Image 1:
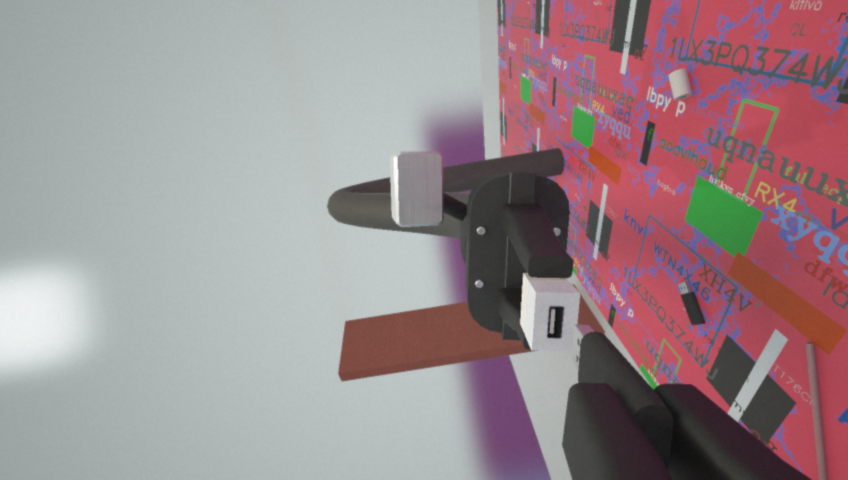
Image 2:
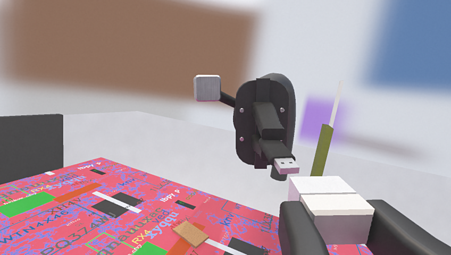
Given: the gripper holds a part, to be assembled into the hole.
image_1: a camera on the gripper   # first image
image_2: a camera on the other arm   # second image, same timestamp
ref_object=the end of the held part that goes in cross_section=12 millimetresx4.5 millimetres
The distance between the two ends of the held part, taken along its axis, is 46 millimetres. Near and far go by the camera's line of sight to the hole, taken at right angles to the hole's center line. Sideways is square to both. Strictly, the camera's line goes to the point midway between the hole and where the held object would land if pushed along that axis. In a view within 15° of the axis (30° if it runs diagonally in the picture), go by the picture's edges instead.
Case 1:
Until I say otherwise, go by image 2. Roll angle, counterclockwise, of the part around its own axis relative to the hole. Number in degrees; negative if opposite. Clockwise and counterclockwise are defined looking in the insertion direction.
0.0

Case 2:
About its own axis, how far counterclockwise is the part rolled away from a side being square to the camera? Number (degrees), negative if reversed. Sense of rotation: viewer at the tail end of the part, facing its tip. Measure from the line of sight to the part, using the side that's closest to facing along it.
35.3

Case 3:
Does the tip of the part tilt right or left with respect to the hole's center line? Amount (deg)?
Right, 1.3 degrees

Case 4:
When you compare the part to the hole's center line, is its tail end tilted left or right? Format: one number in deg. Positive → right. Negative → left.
-1.3

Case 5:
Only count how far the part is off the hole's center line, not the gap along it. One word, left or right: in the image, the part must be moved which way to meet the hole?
right

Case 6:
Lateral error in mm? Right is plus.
-4 mm
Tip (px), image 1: (580, 342)
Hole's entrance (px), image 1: (555, 322)
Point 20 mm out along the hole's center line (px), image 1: (572, 349)
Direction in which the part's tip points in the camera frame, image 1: [0.13, -0.15, 0.98]
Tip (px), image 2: (289, 170)
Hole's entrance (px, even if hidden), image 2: (312, 190)
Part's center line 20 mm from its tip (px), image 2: (278, 155)
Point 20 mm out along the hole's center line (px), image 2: (297, 170)
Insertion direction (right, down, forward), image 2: [0.00, 0.28, -0.96]
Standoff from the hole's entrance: 22 mm
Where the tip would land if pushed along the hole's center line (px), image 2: (304, 193)
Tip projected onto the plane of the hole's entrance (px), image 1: (559, 313)
